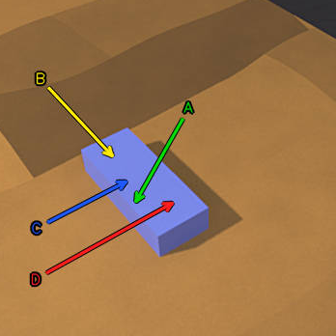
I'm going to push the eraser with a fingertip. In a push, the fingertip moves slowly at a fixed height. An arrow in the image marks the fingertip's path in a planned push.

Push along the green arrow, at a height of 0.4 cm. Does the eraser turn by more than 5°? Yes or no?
Yes
